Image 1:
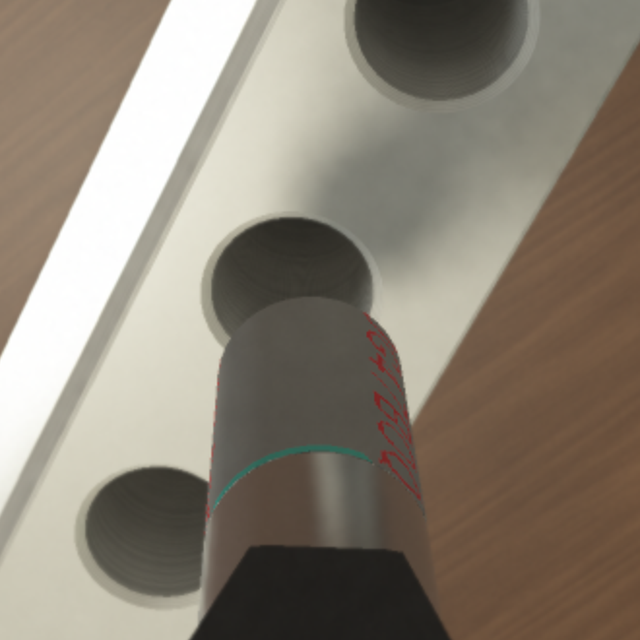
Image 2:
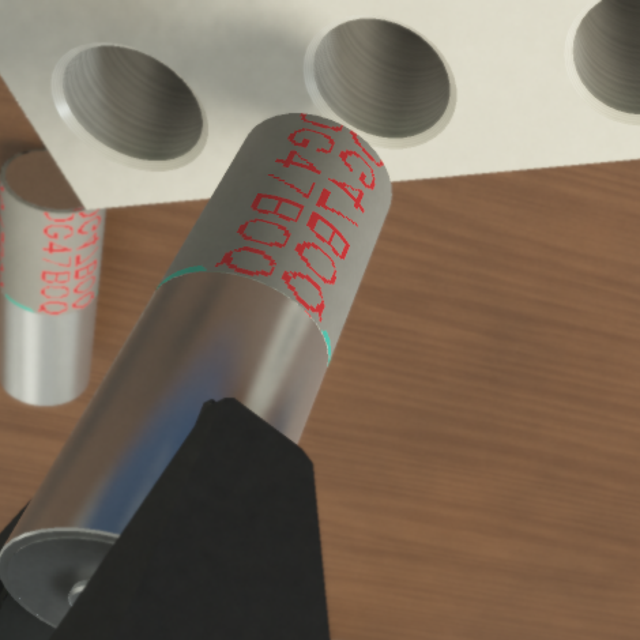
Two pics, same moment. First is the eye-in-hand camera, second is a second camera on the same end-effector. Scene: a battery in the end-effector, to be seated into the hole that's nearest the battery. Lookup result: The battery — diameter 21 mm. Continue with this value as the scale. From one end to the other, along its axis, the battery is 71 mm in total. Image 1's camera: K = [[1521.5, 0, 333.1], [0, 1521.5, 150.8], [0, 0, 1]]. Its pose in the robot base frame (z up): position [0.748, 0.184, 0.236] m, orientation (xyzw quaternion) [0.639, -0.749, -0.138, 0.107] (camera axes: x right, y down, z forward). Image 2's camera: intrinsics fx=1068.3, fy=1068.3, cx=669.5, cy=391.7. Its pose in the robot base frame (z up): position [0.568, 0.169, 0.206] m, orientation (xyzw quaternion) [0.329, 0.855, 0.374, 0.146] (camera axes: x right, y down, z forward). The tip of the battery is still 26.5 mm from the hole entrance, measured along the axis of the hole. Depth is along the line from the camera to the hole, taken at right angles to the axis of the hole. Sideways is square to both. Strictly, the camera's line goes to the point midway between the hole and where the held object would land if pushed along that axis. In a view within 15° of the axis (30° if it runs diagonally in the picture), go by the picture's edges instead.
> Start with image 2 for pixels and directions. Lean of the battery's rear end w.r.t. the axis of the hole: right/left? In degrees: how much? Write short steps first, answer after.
Leading end at (317, 177)
30 mm back along its center line: (249, 319)
If it were straight, that would be at (261, 325)
The difference has a component of 13.7 px left
At about 8.82 px/mm, that's 13.7 / 8.82 = 1.6 mm
Its rear end leans asin(1.6 / 30) = 3° that way, so its leading end points right
Answer: 3° left

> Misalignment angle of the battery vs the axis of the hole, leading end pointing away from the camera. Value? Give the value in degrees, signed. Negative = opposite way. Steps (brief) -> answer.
If it were straight, the battery would be seen about 40° from end-on
It's seen about 39° from end-on
Its rear end leans 40 - 39 = 1° towards the camera, so its leading end points away from the camera
Answer: 1
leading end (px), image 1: (310, 379)
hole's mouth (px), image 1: (291, 296)
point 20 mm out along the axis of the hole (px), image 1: (284, 369)
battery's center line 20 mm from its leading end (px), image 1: (313, 472)
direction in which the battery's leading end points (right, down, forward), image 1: [-0.03, -0.33, 0.94]
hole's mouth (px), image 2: (380, 85)
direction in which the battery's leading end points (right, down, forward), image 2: [0.04, -0.71, 0.70]
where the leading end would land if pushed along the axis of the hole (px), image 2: (355, 76)
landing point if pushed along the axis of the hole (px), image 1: (316, 280)
